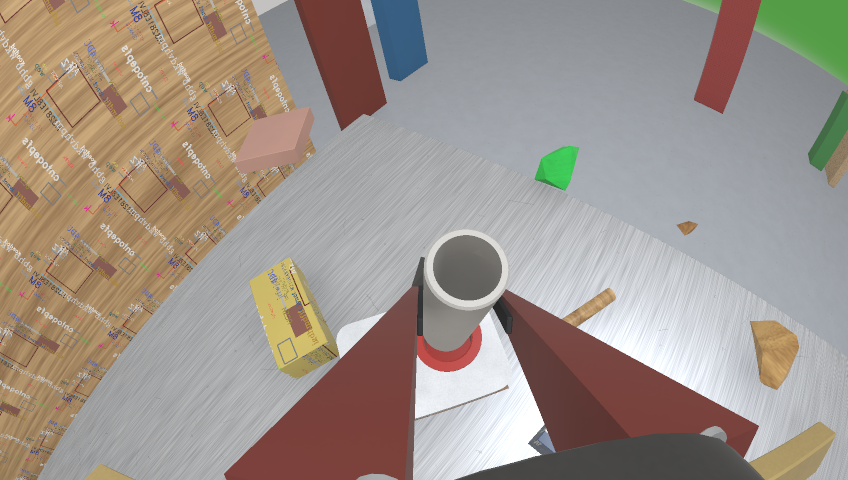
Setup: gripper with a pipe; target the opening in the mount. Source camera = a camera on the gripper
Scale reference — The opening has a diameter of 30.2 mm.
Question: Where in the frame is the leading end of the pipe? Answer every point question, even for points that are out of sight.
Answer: (445, 328)
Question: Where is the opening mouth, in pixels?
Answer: (447, 337)
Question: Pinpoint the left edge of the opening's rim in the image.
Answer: (423, 337)
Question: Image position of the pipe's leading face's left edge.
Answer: (422, 328)
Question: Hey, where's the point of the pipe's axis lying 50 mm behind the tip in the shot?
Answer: (453, 307)
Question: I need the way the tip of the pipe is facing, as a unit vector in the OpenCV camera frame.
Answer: [-0.01, 0.42, 0.91]
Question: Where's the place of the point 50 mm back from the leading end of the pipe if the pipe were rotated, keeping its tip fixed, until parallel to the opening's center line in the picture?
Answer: (441, 302)
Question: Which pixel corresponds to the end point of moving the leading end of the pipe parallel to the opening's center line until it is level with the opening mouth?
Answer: (447, 336)
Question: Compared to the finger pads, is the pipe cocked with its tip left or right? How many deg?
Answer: 0°
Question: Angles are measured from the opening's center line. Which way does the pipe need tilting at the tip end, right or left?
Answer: Right
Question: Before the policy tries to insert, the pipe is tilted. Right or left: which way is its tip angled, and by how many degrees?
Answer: Left, 6 degrees
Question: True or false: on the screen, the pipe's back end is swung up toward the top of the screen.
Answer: False
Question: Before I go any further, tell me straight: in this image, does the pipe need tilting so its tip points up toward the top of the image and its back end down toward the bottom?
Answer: No
